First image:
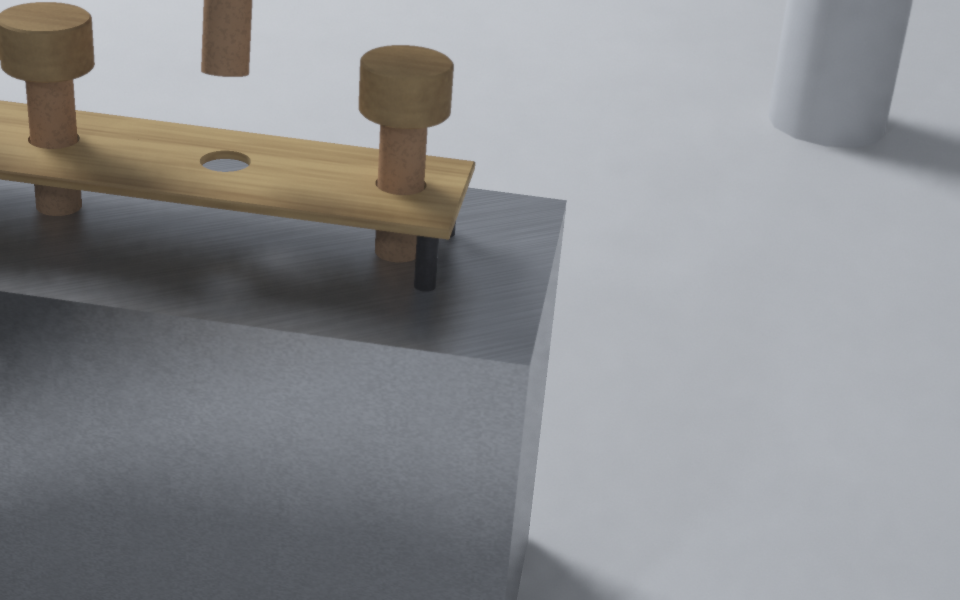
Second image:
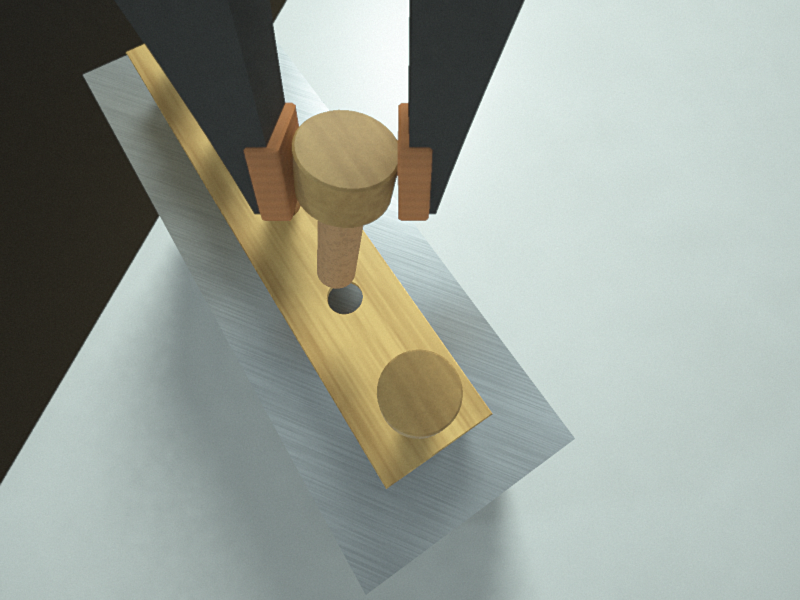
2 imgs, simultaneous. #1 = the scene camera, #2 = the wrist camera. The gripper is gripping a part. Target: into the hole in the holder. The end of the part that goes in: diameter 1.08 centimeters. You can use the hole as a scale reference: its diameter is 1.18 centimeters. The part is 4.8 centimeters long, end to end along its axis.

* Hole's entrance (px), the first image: (225, 161)
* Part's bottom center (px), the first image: (225, 72)
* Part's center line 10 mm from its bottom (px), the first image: (226, 28)
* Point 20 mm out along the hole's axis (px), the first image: (224, 80)
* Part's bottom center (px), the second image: (336, 271)
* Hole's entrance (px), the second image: (344, 297)
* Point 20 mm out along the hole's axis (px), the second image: (336, 273)
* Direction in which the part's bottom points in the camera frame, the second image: [-0.17, 0.44, 0.88]
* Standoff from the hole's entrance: 21.9 mm
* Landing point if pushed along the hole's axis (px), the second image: (345, 297)
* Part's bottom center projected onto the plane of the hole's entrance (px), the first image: (226, 161)
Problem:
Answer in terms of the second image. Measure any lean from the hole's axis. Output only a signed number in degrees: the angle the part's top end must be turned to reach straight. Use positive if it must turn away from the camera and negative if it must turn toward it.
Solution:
-3
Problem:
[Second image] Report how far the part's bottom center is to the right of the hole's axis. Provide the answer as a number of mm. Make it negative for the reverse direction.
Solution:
0.0
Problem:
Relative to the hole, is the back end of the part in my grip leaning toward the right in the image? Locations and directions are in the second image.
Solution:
Yes
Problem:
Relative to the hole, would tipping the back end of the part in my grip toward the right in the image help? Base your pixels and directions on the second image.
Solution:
No
